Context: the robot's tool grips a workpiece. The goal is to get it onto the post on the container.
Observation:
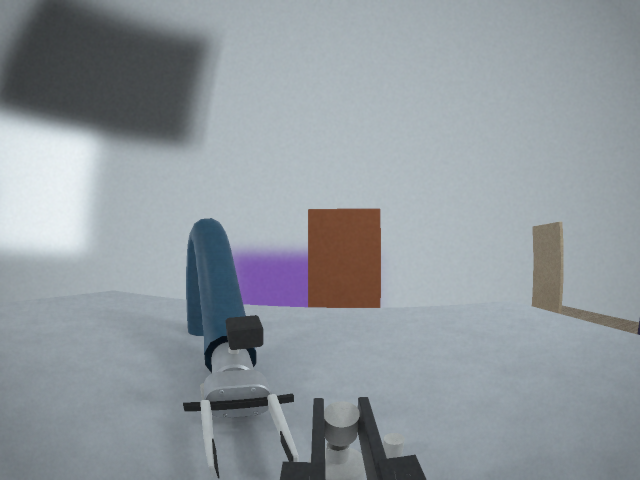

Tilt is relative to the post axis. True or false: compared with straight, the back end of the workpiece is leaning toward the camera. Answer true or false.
true
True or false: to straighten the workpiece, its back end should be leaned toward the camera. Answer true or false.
false
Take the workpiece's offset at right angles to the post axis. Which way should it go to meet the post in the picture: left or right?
Left
